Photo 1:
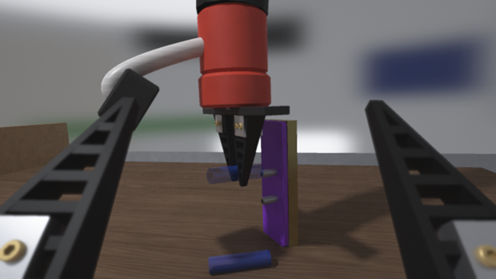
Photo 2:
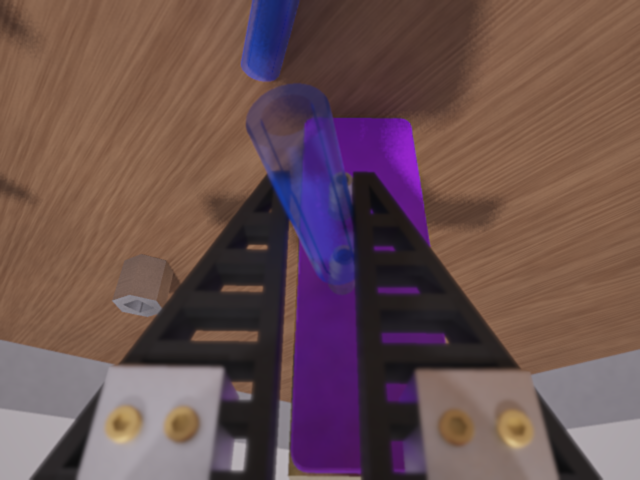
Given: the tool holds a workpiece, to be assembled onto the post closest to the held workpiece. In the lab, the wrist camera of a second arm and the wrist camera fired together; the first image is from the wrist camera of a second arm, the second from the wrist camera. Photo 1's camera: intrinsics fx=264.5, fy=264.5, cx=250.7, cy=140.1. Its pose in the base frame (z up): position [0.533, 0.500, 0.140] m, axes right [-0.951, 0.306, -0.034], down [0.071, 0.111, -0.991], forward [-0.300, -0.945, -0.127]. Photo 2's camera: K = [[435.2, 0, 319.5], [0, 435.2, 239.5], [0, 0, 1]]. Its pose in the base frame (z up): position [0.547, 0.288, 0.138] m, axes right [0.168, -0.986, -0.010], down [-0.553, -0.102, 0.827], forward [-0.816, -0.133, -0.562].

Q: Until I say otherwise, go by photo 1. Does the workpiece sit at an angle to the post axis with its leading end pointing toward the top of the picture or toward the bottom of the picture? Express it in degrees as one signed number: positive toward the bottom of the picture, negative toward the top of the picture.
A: 2

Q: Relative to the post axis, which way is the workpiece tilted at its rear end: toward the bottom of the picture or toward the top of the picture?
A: Up

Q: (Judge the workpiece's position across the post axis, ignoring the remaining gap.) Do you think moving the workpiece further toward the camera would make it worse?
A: Yes

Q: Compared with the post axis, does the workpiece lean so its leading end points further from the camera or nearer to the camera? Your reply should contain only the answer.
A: Further

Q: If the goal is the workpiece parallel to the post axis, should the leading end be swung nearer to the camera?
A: Yes

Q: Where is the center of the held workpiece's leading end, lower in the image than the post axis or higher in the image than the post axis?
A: Higher

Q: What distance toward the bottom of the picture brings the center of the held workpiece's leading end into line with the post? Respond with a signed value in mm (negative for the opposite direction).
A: 3.4

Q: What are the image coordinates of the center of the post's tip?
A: [261, 174]

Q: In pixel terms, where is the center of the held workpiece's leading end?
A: [259, 171]

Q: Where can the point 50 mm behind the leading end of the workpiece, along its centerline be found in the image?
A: [213, 175]

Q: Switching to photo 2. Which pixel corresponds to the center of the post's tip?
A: [344, 254]

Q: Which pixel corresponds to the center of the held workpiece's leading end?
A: [338, 261]

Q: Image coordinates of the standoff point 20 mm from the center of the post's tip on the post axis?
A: [348, 209]

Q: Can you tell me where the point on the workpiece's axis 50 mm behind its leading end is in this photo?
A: [292, 129]

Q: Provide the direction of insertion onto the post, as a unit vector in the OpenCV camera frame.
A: [0.00, 0.56, 0.83]

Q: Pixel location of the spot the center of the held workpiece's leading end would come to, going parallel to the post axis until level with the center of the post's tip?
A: [338, 267]

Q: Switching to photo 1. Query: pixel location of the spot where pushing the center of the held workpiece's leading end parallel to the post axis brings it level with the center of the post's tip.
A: [262, 170]
